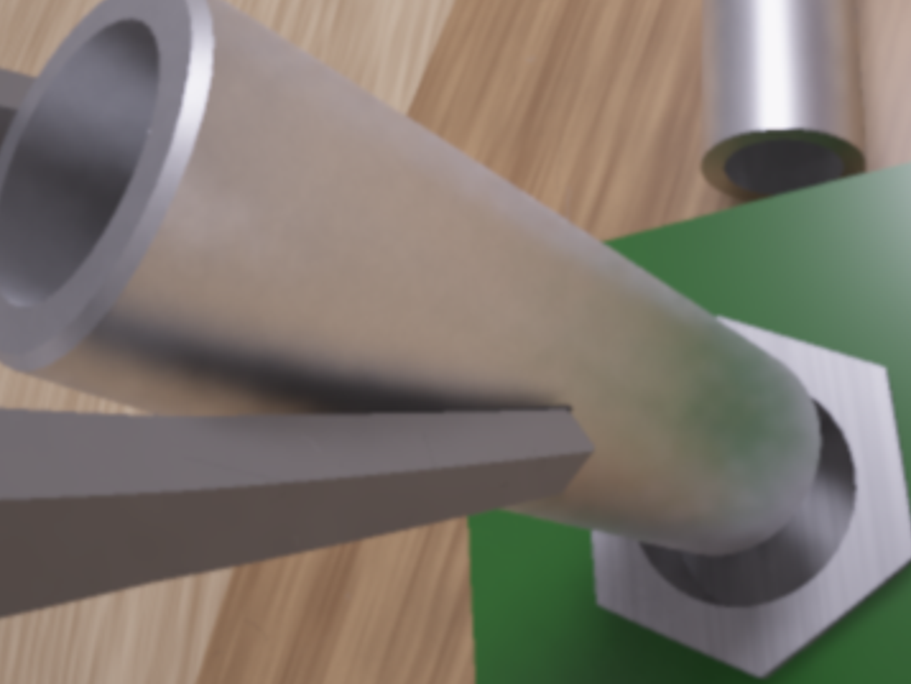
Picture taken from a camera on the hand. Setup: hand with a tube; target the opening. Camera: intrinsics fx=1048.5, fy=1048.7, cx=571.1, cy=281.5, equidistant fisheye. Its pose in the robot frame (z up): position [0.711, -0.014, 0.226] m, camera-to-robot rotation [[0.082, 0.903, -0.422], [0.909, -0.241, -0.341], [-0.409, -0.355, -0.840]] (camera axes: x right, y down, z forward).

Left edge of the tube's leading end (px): [627, 462]
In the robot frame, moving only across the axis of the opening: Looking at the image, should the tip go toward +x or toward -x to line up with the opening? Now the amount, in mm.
5.9 mm +x
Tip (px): [719, 448]
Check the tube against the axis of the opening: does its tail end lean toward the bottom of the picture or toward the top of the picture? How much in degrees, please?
1° down
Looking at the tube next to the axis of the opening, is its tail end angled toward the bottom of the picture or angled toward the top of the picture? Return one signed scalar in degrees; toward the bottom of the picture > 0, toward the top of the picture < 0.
1
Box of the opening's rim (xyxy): [630, 377, 856, 607]
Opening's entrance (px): [740, 490]
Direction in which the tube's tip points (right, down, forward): [0.55, 0.32, 0.77]
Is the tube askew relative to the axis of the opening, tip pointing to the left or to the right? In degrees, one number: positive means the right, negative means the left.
9
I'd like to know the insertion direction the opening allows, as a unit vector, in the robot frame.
[0.00, 0.00, -1.00]
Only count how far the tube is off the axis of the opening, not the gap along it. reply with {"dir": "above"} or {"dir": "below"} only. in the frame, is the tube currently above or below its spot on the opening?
{"dir": "above"}
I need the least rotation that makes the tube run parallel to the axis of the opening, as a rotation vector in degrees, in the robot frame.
[-9, 0, 0]
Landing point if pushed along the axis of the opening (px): [734, 459]
